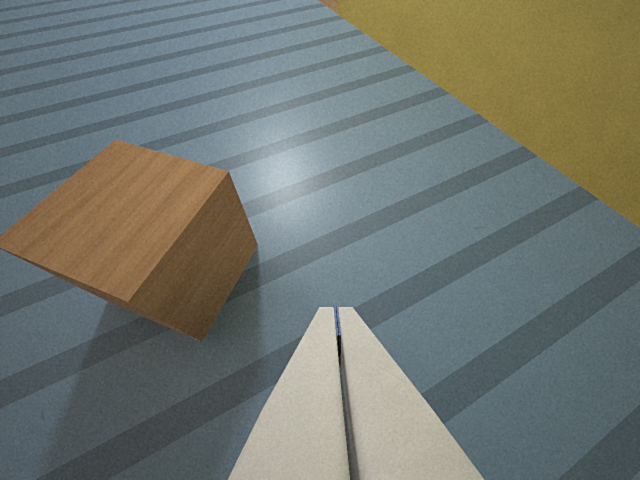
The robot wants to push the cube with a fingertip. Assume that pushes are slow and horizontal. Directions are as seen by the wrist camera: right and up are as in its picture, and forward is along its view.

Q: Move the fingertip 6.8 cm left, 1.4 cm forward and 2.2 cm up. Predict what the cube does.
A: It slides along with almost no turn.
